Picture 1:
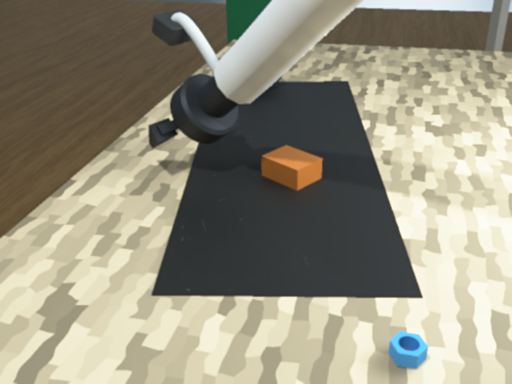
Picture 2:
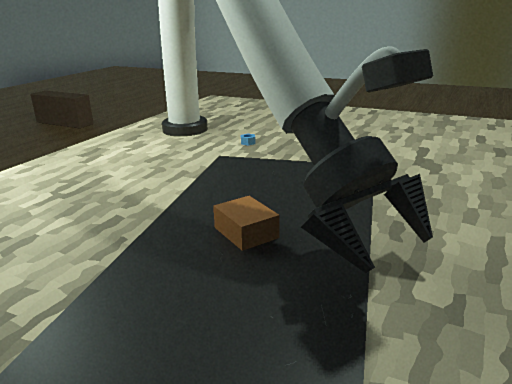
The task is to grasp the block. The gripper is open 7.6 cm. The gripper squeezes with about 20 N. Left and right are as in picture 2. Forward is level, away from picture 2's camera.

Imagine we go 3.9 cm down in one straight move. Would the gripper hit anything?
Yes.
